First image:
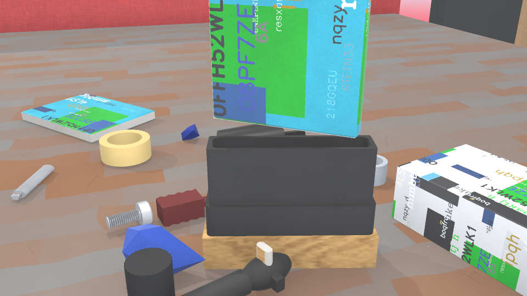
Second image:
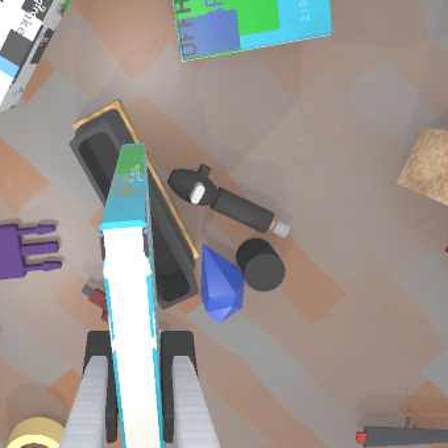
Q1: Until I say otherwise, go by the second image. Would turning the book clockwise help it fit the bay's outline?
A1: No.
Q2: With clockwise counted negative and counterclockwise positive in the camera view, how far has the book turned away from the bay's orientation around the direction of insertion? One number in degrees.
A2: -23°
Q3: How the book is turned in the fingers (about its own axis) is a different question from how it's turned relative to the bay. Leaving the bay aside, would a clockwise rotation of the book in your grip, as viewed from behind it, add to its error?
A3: No
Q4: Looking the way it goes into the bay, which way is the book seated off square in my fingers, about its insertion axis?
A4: Counterclockwise
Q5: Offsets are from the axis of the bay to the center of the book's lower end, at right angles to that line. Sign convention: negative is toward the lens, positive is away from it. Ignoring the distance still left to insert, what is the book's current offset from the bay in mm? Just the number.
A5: 3.3
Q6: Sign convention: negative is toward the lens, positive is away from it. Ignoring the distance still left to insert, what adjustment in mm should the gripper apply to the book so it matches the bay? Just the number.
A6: -3.3
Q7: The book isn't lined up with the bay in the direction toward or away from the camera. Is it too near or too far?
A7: Too far
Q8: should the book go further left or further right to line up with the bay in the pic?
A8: further left
